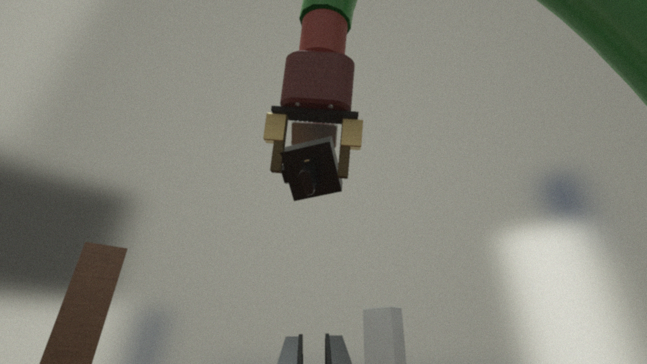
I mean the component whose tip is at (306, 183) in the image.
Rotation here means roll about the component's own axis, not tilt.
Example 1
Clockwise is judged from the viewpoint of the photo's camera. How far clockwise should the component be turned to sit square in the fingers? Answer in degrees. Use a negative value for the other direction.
17.4
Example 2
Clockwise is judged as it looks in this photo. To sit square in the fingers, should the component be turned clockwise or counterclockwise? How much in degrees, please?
Clockwise, 17.4 degrees
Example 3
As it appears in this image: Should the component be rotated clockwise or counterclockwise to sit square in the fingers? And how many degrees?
Clockwise, 17.4 degrees
